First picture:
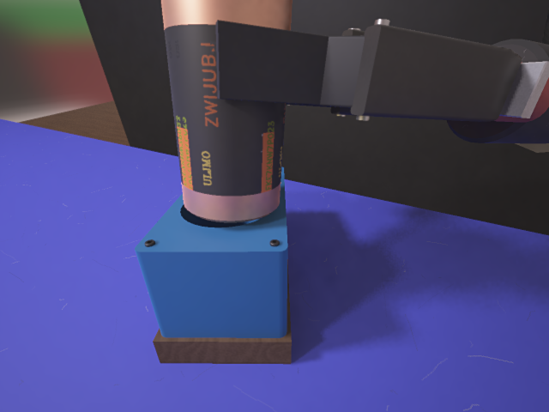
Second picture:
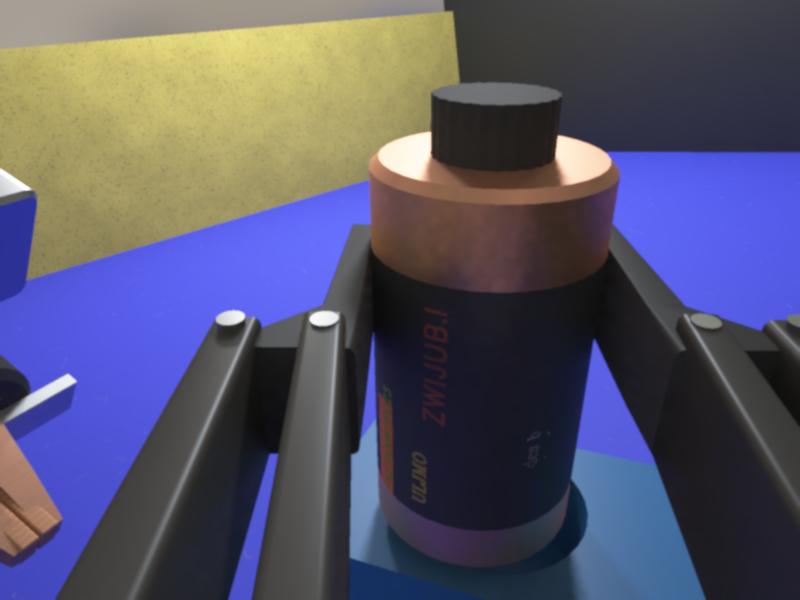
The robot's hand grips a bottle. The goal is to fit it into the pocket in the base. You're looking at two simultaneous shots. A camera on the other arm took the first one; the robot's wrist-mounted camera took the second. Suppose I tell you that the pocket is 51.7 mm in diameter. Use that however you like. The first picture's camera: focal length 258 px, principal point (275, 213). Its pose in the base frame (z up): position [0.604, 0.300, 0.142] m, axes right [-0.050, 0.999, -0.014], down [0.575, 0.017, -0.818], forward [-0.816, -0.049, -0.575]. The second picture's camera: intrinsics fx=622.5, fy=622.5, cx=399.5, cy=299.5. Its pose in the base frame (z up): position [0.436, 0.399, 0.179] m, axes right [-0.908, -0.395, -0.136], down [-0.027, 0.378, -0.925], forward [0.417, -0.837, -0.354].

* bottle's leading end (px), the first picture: (233, 202)
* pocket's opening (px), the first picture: (228, 204)
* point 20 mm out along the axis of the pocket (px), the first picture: (224, 170)
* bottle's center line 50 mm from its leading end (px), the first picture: (230, 102)
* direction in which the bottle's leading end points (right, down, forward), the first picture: [-0.05, 0.90, 0.43]
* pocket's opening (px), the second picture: (491, 499)
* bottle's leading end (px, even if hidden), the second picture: (470, 494)
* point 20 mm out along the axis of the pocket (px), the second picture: (495, 440)
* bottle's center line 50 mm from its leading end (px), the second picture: (480, 337)
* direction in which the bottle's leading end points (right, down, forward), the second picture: [0.01, 0.88, 0.47]
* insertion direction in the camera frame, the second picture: [0.00, 0.91, 0.41]
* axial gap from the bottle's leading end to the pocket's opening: 3.6 mm
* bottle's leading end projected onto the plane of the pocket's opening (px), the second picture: (469, 504)
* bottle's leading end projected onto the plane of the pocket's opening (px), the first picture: (233, 208)

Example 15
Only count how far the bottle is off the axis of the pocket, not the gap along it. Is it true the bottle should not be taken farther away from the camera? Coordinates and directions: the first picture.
No

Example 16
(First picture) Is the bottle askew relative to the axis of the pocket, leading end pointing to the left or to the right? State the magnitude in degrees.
left, 4 deg

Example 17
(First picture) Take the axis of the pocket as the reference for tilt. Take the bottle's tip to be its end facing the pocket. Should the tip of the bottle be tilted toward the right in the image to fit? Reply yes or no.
yes
